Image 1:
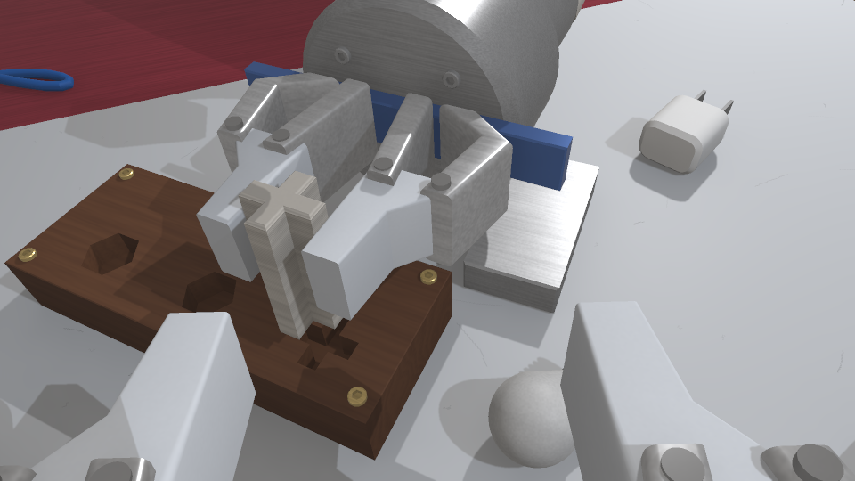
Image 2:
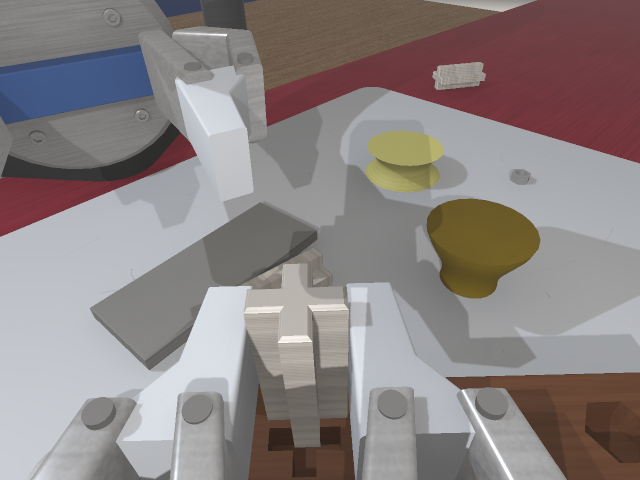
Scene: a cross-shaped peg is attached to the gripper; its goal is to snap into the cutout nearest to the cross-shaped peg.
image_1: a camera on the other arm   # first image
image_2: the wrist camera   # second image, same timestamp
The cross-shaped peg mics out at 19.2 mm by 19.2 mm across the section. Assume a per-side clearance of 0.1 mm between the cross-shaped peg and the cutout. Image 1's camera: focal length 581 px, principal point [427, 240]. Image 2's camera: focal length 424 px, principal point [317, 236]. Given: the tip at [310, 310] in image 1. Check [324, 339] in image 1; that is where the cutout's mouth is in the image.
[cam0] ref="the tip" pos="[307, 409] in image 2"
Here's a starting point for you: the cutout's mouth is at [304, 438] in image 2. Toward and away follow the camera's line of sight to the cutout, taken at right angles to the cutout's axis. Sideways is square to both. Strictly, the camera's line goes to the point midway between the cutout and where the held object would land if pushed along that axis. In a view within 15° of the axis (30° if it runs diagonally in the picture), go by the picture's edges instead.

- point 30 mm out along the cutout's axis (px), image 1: [304, 273]
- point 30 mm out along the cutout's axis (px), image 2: [299, 374]
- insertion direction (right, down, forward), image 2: [0.02, 0.78, 0.63]
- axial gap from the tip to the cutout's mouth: 14 mm
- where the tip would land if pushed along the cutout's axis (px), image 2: [309, 436]
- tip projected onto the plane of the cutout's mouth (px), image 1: [319, 339]

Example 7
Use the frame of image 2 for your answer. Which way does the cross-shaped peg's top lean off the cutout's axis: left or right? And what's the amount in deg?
left, 1°

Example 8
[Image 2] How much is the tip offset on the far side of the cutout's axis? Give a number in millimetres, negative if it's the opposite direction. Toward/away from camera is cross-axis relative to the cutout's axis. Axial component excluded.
0

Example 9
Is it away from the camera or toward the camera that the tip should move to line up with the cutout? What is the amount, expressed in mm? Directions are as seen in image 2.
0 mm

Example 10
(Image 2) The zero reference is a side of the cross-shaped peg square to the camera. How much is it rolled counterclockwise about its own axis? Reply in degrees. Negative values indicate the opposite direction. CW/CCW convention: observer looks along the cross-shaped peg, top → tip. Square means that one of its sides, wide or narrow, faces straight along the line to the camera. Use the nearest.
-6
